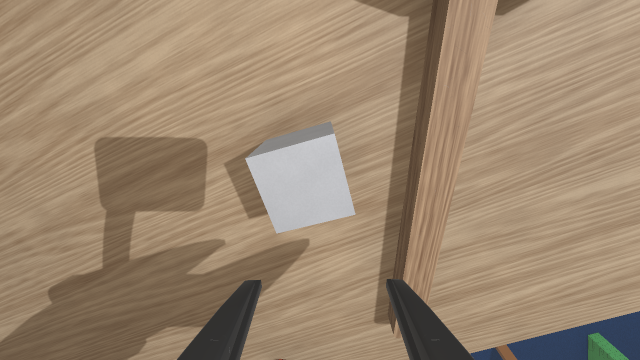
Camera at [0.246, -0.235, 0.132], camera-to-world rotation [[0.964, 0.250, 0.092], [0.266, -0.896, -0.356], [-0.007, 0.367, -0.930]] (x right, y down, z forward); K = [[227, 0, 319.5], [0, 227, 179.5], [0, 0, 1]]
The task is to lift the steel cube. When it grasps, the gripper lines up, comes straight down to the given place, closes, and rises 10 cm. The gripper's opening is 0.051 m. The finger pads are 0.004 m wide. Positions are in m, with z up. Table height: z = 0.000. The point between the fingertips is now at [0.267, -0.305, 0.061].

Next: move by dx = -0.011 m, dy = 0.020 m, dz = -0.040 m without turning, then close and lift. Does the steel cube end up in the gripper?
Yes.

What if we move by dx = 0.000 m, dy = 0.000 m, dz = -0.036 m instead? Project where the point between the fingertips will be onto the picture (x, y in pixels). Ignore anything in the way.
[322, 231]

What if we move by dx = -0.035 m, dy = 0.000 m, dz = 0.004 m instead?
[235, 272]
